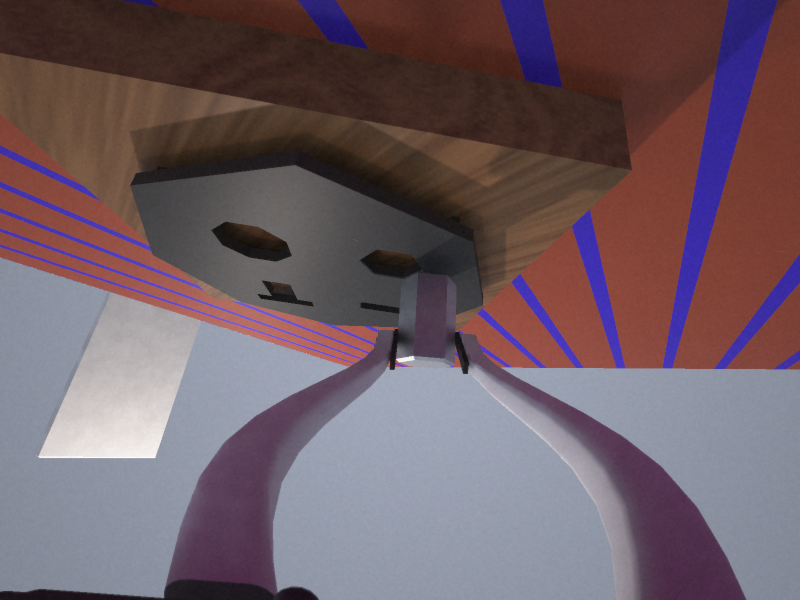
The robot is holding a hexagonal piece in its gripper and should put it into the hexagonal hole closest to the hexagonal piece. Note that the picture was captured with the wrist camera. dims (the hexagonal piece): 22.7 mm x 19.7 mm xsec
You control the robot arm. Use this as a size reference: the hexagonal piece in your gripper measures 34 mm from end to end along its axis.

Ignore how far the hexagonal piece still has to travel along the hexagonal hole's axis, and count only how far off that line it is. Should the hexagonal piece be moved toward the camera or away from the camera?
toward the camera
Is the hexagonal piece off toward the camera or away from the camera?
away from the camera
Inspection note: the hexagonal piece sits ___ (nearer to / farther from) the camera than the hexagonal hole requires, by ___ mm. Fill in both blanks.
Farther from, 1.4 mm
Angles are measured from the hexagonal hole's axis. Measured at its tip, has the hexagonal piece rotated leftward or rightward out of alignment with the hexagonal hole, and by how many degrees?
Leftward, 3°
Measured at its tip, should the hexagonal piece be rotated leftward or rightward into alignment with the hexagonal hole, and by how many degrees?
Rightward, 3°
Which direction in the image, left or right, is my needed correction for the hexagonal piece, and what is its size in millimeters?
Left, 16.2 mm
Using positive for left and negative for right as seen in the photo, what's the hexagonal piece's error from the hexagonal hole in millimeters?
-16.2 mm
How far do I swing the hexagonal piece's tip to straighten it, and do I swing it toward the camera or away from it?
2°, away from the camera
